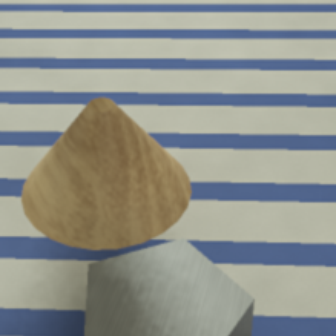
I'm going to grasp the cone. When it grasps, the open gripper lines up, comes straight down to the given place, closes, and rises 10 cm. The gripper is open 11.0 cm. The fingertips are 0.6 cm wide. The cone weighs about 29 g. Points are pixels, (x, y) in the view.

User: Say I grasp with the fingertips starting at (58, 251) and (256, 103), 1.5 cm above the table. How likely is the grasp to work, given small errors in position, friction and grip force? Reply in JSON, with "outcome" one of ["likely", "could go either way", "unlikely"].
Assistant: {"outcome": "unlikely"}
